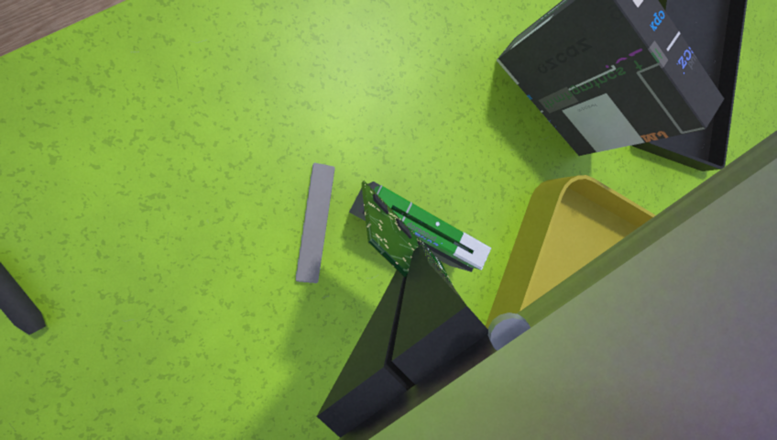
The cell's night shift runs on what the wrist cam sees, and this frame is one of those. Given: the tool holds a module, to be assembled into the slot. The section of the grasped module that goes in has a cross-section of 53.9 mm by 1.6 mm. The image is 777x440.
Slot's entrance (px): (434, 230)
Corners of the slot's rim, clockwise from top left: (392, 204), (474, 250), (472, 254), (390, 208)
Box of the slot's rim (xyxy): [390, 204, 474, 254]
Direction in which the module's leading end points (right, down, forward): [-0.11, -0.39, 0.92]
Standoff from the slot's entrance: 26.6 mm
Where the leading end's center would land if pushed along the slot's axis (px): (386, 223)
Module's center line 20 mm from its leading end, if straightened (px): (421, 226)
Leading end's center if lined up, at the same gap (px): (458, 232)
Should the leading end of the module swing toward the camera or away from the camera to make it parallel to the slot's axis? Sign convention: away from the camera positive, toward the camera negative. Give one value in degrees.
-9
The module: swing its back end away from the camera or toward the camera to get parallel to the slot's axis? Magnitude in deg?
Away, 9°
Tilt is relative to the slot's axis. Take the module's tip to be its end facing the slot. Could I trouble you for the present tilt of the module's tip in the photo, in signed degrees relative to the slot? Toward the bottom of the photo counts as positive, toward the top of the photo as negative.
-23°
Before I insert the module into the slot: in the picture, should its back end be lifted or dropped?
Lifted
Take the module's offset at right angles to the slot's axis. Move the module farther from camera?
Yes
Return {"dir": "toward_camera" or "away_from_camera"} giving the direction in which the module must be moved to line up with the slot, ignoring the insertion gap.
{"dir": "away_from_camera"}
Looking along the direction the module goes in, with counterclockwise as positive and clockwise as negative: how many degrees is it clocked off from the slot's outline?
-17°
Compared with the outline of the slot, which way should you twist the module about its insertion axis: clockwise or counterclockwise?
Twist it counterclockwise.
